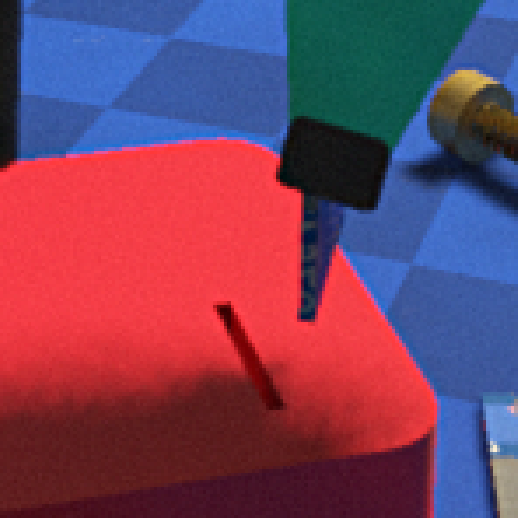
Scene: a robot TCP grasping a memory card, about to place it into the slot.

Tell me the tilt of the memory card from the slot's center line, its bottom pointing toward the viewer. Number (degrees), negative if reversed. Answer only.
0
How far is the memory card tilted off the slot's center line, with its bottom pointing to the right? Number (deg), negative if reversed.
0
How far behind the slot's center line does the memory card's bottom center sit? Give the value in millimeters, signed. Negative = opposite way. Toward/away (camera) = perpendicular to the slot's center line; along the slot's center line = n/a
-3.0
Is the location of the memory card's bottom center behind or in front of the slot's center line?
in front
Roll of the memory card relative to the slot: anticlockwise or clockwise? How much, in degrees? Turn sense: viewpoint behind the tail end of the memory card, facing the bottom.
27° clockwise
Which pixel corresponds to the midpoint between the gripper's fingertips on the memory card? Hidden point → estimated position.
[348, 126]
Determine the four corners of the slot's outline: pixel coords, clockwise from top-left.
[212, 304], [230, 301], [286, 407], [267, 410]
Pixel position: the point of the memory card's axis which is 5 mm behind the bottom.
[322, 234]
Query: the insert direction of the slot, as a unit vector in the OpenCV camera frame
[0.01, 0.95, 0.30]
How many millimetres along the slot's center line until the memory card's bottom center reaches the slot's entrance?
14.3 mm
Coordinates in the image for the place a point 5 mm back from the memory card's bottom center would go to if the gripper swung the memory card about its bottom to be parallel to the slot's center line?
[322, 234]
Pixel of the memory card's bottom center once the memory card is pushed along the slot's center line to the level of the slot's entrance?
[319, 370]
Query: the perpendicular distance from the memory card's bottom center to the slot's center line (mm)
9.5
